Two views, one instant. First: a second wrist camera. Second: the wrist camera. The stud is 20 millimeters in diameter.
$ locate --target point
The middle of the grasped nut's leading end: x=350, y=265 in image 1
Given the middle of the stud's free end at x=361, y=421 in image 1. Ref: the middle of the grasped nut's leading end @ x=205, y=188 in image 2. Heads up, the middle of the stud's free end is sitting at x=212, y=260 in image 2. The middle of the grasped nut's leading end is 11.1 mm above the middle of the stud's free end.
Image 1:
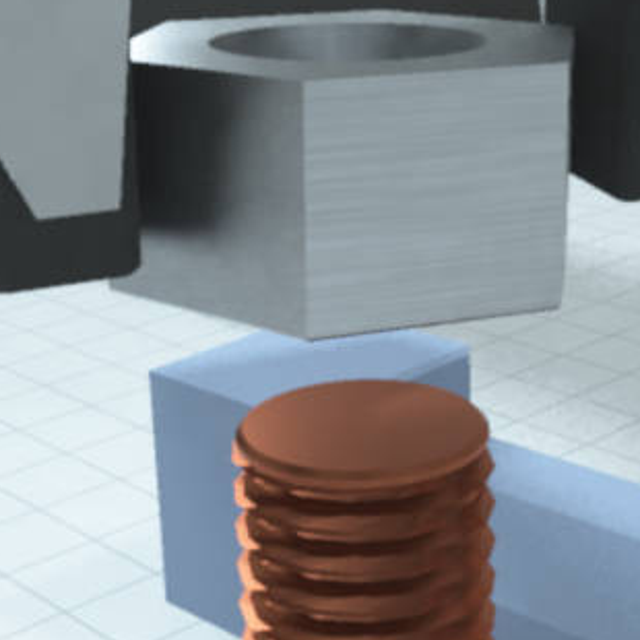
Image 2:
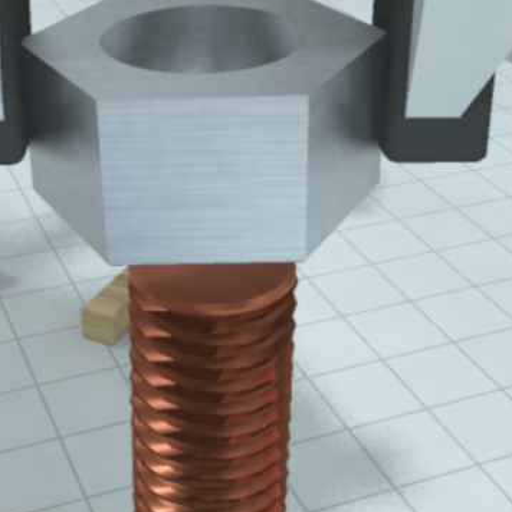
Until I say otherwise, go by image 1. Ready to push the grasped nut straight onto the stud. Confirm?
No. Move the grasped nut 3.7 mm toward the viewer. Then slide it straight on.
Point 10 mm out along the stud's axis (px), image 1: x=357, y=294
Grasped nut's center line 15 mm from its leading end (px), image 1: x=348, y=67
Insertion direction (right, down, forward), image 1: [0.04, 0.96, 0.28]
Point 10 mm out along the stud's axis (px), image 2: x=213, y=182
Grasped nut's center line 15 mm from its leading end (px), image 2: x=202, y=55
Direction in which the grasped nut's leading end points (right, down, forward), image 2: [0.03, 0.89, 0.45]
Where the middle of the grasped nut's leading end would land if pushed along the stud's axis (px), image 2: x=204, y=277
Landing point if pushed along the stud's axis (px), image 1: x=354, y=403
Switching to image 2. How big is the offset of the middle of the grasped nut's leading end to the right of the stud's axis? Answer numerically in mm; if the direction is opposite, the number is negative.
-0.8
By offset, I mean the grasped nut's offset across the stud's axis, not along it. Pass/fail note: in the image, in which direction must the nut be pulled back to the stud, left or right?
Right
